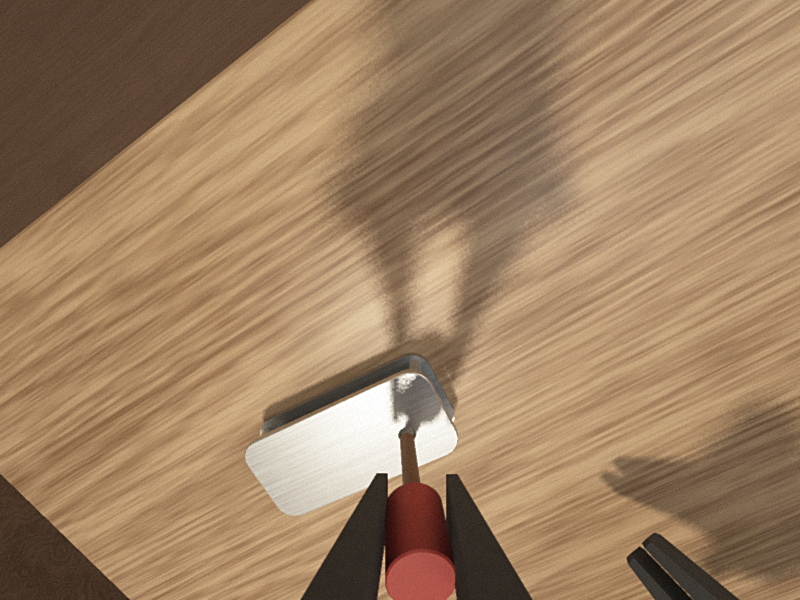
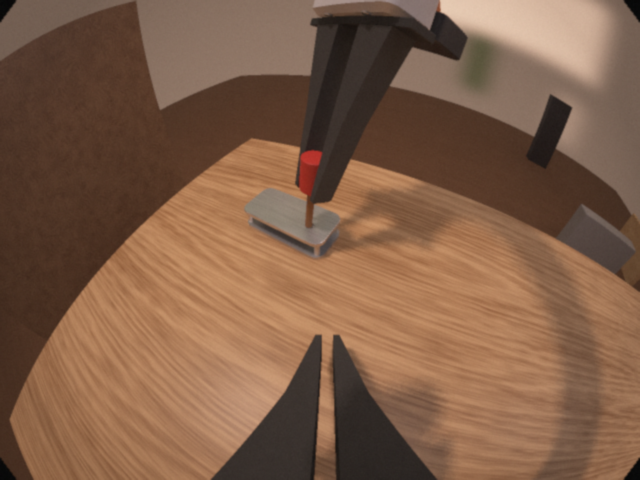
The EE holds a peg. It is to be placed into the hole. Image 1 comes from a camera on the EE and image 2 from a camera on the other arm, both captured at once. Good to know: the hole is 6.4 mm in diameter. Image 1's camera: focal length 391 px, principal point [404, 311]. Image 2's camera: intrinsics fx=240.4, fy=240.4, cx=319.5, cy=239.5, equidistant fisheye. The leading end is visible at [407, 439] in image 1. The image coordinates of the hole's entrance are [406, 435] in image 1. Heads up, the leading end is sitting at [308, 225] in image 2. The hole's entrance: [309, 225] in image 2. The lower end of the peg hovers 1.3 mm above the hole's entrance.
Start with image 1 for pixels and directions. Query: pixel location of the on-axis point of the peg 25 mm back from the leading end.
[410, 478]

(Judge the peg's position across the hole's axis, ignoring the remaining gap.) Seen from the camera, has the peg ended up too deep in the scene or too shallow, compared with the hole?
Too deep

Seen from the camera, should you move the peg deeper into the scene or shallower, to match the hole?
Shallower

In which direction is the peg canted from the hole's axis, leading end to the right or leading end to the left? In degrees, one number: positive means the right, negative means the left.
-4

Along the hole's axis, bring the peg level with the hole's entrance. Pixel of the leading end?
[407, 438]

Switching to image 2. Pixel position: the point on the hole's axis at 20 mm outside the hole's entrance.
[308, 207]

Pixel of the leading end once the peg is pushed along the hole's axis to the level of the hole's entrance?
[308, 226]

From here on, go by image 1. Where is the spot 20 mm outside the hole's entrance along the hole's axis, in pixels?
[405, 467]

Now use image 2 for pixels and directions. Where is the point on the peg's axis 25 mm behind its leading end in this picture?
[310, 202]

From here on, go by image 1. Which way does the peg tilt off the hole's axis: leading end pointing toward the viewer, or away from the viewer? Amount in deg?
4° away

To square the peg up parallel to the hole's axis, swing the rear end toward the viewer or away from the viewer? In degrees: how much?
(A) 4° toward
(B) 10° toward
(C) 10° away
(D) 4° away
D

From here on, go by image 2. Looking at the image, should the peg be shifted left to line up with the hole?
No
